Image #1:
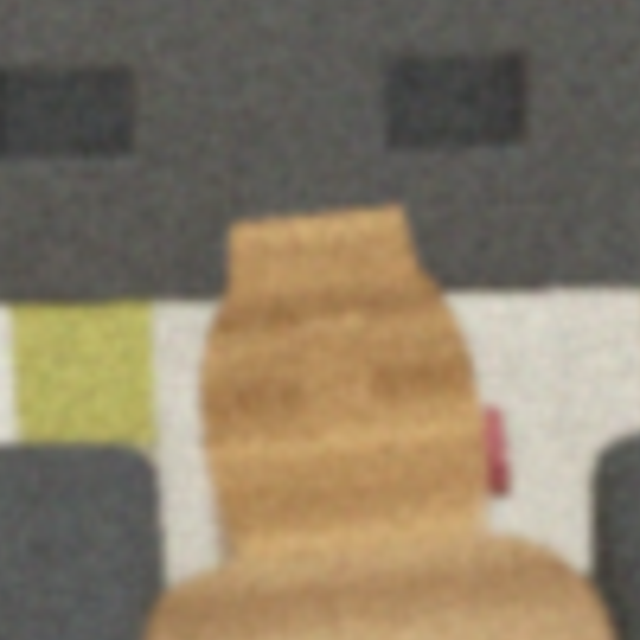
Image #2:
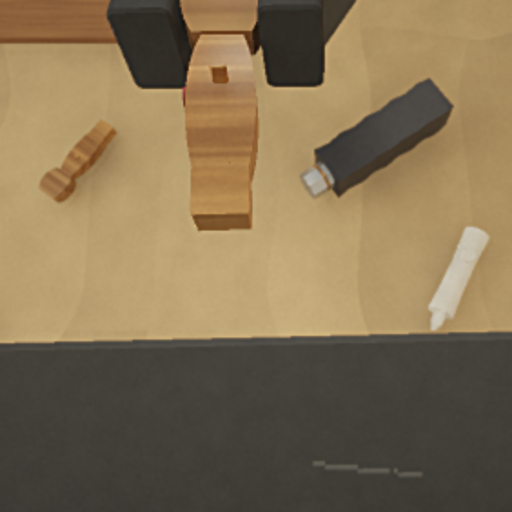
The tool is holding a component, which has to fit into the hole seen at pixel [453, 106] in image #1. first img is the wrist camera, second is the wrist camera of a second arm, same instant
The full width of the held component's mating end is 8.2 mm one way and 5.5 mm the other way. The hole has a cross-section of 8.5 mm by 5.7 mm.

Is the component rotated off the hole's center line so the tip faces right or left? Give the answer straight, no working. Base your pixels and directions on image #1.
Left
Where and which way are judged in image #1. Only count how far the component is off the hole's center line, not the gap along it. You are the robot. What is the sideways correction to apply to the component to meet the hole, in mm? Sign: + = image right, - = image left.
+8.4 mm
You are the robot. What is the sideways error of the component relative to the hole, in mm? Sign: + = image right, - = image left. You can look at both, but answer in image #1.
-8.4 mm
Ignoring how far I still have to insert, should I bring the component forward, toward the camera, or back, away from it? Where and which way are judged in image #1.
I should bring it forward.
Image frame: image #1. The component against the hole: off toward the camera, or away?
away
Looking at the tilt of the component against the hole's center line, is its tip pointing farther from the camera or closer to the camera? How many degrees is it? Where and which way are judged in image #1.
Closer, 0.4 degrees
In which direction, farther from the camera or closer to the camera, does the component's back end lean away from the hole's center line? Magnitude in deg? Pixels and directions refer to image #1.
Farther, 0.4 degrees
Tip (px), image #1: [321, 266]
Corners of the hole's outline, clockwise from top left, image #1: [383, 62], [523, 58], [523, 149], [385, 153]
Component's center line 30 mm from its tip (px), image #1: [360, 580]
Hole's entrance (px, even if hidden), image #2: [147, 372]
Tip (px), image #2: [222, 222]
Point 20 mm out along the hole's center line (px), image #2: [160, 229]
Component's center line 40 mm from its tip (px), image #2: [223, 9]
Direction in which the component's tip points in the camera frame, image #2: [0.05, 0.94, -0.33]
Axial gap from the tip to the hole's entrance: 21.9 mm
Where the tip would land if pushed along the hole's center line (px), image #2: [214, 373]
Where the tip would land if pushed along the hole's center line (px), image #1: [319, 141]
